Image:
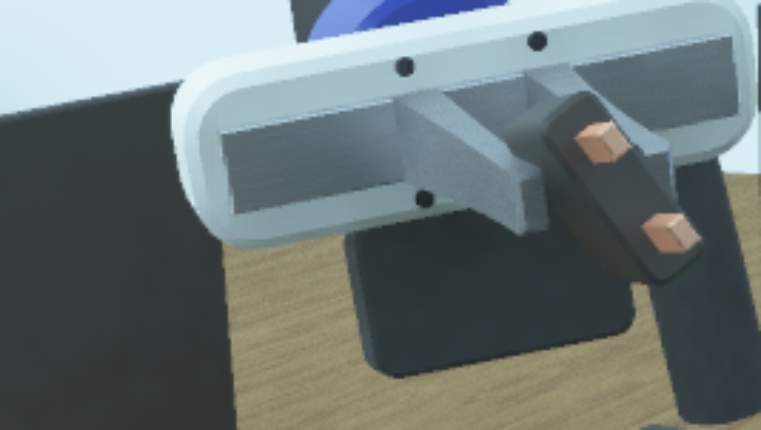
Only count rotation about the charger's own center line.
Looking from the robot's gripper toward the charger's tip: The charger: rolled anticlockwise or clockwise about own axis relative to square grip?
clockwise

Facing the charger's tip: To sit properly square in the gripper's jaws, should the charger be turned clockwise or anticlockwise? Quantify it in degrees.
clockwise, 27°

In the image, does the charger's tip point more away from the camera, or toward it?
toward

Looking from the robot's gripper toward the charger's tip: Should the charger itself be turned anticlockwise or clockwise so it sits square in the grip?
anticlockwise

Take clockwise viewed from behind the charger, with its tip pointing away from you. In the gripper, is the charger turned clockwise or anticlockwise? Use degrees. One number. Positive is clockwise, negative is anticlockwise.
27
